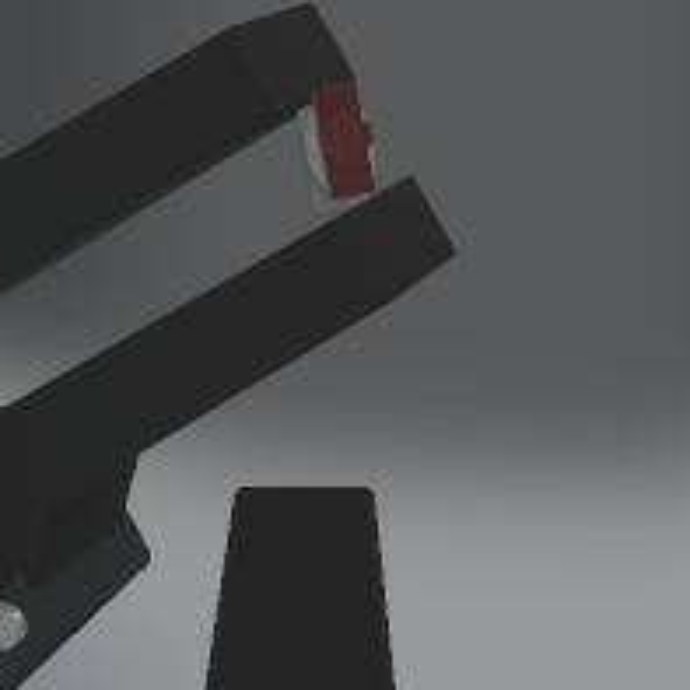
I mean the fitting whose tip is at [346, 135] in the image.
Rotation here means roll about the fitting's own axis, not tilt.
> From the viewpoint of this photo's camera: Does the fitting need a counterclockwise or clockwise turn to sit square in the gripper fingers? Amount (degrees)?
19° counterclockwise
